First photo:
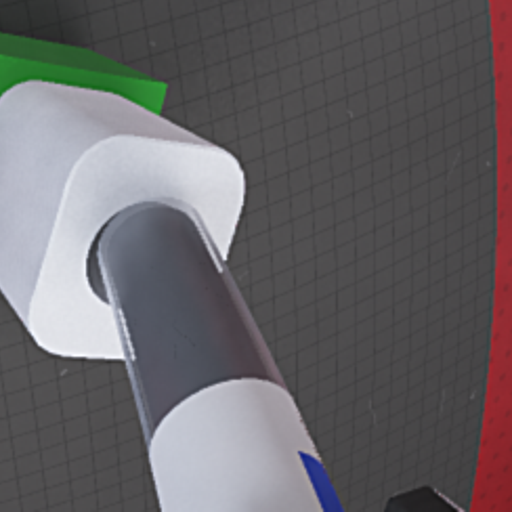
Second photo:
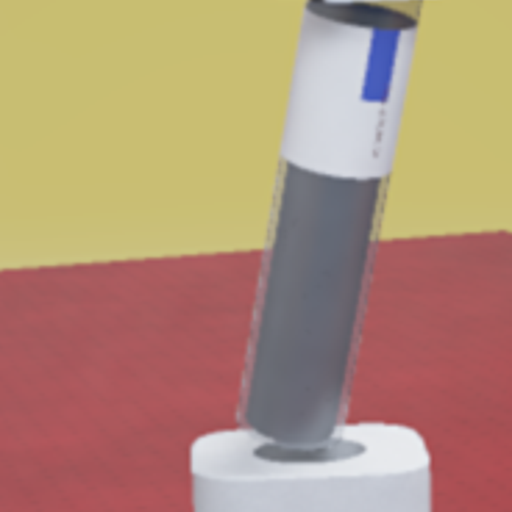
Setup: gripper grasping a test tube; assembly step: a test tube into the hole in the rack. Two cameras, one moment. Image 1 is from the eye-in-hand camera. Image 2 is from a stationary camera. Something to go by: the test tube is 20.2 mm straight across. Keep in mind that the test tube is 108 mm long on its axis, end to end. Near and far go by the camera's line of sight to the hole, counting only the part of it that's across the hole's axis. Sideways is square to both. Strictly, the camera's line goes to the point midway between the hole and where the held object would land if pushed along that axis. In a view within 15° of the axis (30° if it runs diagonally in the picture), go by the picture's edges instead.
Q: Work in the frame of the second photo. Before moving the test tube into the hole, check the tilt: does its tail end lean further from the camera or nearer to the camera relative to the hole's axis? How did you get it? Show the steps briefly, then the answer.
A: If it were straight, the test tube would be seen about 77° from end-on
It's seen about 67° from end-on
Its tail end leans 77 - 67 = 10° nearer to the camera, so its tip points further from the camera
Answer: Nearer
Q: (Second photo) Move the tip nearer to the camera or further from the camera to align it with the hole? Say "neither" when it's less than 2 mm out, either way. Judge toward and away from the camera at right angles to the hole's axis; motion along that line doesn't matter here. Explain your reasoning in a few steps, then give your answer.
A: The second photo: tip at (288, 431), hole at (309, 450)
The first photo: tip at (151, 243), hole at (139, 256)
Let g be the gap along the axis, d the offset away from the second photo's camera, and s the offset to the right in the second photo
s ≈ -3.9 mm
In the second photo it looks 3.7 mm out along the axis: 0.97 g + 0.24 d = 3.7
In the first photo it looks 0.2 mm out along the axis: 0.55 g + 0.74 d + 0.39 s = 0.2
Solving: g = 4.0 mm, d = -0.6 mm
Answer: neither
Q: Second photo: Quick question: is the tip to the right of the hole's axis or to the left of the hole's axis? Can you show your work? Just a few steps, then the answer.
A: Tip at (288, 431), hole at (309, 450)
Gap along the axis ≈ 4.0 mm
Pushed straight in, it lands at (289, 451)
Its miss has a component of 20.6 px to the left
Scale that way ≈ 5.32 px/mm
Offset = 20.6 / 5.32 = 3.9 mm
Answer: Left
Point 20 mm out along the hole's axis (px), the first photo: (187, 298)
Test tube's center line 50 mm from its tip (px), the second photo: (332, 180)
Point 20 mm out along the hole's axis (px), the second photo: (306, 346)
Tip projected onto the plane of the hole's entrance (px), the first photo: (142, 236)
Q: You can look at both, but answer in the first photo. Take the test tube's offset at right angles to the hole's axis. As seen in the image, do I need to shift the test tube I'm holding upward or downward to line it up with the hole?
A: downward
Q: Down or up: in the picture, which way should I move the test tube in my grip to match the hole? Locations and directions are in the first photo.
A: down
